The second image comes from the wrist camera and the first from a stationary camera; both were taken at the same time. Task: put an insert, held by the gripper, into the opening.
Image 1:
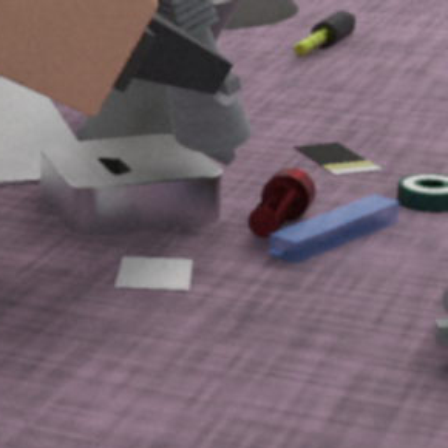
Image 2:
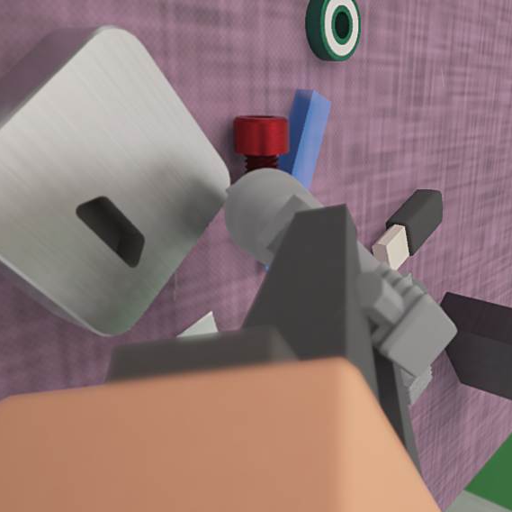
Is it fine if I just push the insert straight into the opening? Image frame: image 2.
No. Swing the insert's rear end 20.2° up in the image and 4.1° away from the camera, pivoting on its leading end. Twist it 12.8° clockwise, as seen from its rear end. Shift the insert 0.0136 m down in the image and 0.0307 m toward the camera. Then push it straight in.
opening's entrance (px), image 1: (115, 165)
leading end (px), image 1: (218, 155)
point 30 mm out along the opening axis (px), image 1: (116, 74)
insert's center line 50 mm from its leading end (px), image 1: (179, 13)
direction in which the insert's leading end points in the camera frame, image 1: [0.33, 0.76, 0.56]
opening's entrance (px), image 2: (115, 229)
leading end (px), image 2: (250, 199)
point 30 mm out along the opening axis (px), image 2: (214, 257)
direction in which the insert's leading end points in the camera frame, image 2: [-0.65, -0.53, 0.55]
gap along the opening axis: 0.0065 m
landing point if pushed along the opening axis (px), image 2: (231, 195)
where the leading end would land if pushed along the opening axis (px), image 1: (217, 174)
